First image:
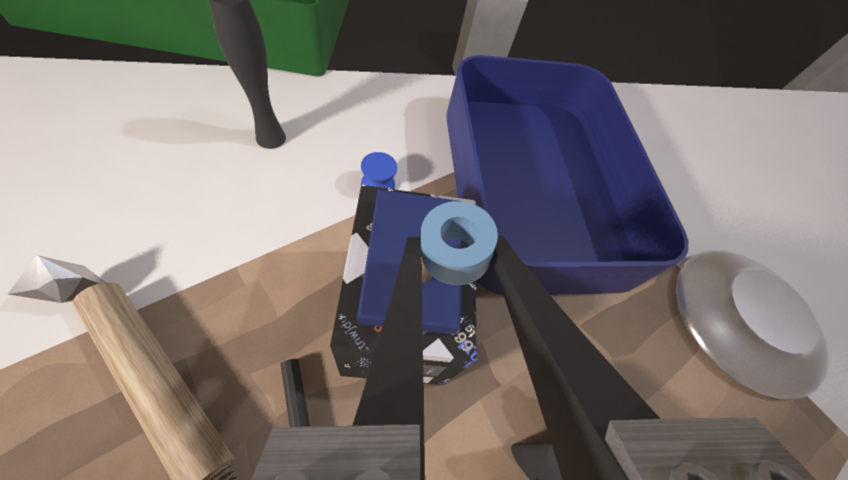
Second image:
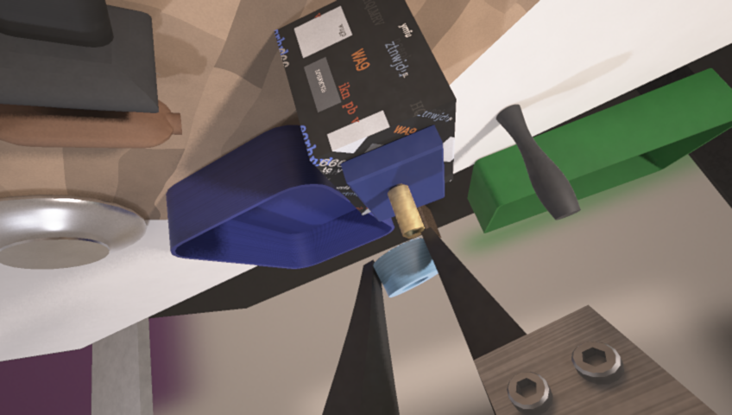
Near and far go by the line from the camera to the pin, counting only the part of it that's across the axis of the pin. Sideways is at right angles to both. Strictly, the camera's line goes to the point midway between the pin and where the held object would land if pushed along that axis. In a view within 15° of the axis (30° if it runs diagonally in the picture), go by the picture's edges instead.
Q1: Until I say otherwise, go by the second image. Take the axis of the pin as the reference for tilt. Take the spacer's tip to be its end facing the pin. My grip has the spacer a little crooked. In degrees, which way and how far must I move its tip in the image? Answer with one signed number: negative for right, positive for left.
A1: -8.6°

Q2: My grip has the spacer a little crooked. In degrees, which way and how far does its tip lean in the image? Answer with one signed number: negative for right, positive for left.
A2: 8.6°

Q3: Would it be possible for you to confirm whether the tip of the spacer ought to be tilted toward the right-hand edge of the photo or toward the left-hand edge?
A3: It ought to be tilted toward the right-hand edge.

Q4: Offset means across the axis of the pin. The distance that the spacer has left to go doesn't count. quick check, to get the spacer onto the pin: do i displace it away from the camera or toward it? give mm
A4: away from the camera, 3.5 mm

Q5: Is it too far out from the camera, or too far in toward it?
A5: Too far in toward the camera, 3.5 mm.

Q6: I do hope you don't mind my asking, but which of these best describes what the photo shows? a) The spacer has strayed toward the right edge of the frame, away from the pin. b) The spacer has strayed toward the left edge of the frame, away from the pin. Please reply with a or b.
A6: b

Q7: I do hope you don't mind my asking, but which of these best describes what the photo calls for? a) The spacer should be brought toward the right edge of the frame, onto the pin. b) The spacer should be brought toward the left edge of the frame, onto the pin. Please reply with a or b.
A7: a
